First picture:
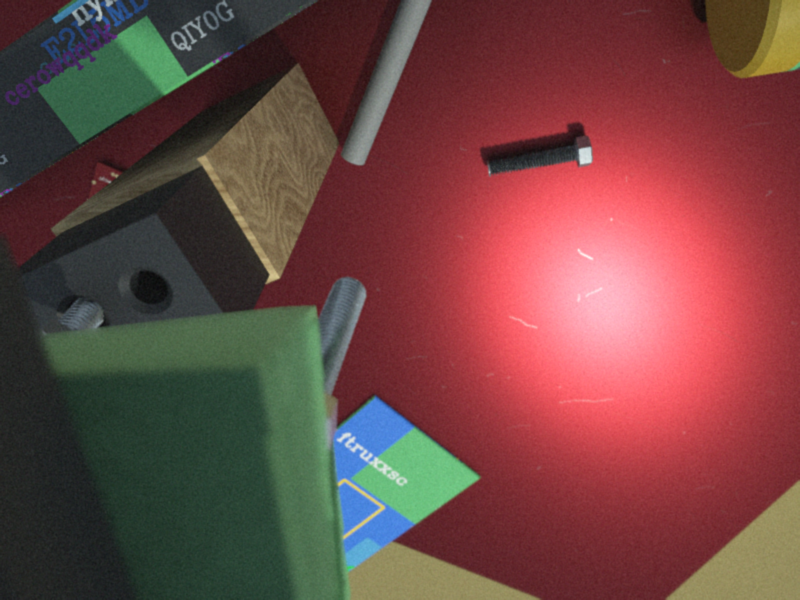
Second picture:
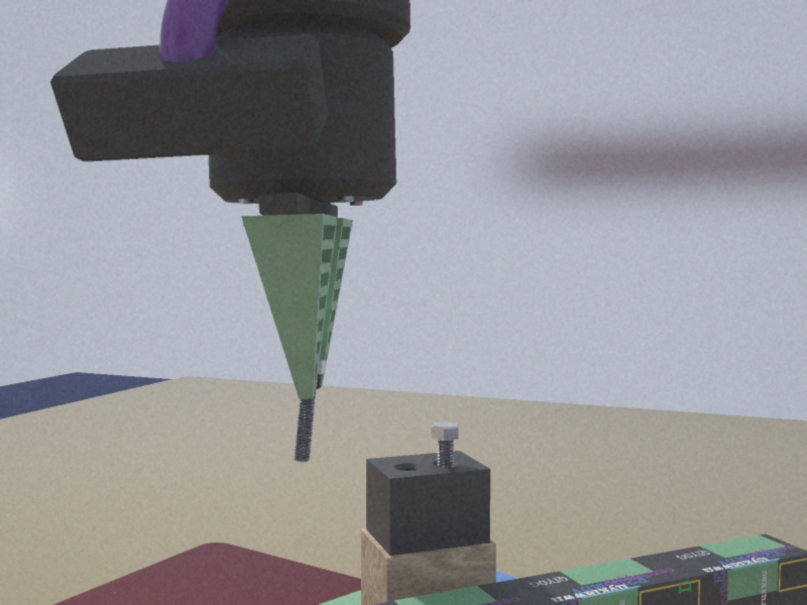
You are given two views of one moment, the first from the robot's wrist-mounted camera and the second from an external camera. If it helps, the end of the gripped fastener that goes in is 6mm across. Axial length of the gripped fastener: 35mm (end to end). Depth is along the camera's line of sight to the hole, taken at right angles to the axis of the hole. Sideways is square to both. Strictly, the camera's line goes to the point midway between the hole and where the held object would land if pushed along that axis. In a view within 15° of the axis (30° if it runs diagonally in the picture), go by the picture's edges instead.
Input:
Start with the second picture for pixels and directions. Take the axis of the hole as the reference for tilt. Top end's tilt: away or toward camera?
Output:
away
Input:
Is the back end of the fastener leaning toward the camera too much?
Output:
No
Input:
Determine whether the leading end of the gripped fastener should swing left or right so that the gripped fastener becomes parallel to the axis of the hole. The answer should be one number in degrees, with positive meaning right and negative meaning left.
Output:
6
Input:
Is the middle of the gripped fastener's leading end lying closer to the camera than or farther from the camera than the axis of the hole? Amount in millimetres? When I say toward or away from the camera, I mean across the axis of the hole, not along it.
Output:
4 mm farther
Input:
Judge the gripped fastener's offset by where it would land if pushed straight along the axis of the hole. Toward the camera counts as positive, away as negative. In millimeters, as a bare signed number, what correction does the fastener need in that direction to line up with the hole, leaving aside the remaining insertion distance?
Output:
4
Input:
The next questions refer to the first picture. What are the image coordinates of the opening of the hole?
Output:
(145, 291)
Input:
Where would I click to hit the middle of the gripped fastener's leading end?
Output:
(349, 291)
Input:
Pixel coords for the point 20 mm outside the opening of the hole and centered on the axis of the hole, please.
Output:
(96, 353)
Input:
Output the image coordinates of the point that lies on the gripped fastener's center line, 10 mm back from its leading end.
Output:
(336, 323)
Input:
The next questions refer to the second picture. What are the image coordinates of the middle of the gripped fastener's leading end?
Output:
(301, 460)
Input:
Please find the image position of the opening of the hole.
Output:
(407, 466)
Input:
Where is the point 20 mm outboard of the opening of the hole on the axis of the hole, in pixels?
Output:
(407, 409)
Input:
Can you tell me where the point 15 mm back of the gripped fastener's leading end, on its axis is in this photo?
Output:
(305, 417)
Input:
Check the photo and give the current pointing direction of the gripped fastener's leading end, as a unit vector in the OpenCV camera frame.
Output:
[-0.10, 0.99, 0.03]
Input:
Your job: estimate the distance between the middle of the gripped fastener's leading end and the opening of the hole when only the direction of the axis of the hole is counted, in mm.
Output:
2
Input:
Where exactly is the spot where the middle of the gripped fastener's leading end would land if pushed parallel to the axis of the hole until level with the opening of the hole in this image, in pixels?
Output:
(301, 465)
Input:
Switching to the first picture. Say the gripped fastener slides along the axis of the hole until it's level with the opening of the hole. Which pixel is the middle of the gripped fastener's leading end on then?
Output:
(350, 286)
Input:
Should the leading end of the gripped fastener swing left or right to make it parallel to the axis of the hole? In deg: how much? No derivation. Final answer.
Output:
3° left
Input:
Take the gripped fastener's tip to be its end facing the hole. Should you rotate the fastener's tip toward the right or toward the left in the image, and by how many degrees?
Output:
Toward the left, 3°
